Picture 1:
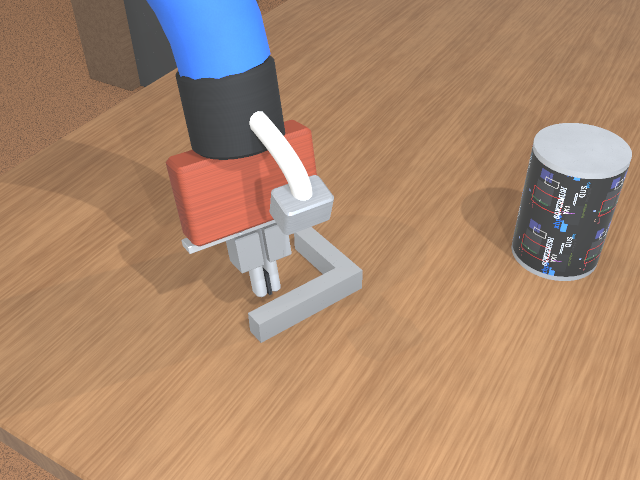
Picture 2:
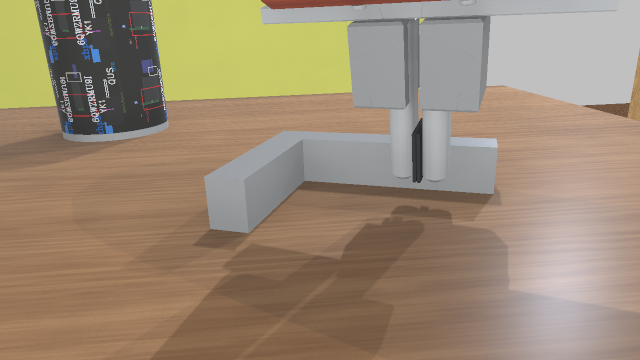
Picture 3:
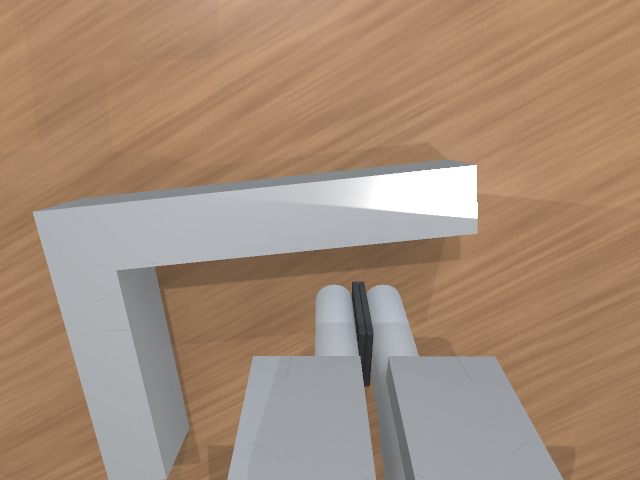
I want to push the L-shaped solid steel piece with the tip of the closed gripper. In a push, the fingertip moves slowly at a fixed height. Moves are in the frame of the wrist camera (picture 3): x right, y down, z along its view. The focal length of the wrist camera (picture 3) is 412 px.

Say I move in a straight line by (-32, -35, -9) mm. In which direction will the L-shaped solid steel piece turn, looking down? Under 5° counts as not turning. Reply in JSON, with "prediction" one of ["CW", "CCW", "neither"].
{"prediction": "CCW"}

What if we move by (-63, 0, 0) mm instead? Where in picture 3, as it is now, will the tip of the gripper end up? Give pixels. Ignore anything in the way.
(117, 305)

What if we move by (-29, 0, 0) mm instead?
(244, 305)

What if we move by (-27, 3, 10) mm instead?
(259, 311)

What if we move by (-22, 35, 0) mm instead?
(271, 440)
